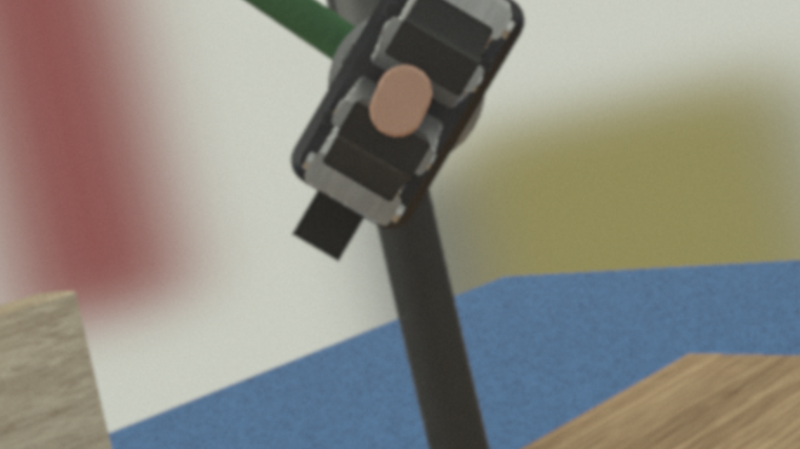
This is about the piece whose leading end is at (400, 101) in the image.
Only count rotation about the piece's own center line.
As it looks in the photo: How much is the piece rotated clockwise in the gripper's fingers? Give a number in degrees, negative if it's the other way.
-6.6
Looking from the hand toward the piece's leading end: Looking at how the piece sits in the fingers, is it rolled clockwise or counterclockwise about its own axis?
clockwise
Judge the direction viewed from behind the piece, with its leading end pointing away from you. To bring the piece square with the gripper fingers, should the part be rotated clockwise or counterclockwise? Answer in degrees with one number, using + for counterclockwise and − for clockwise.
6.6
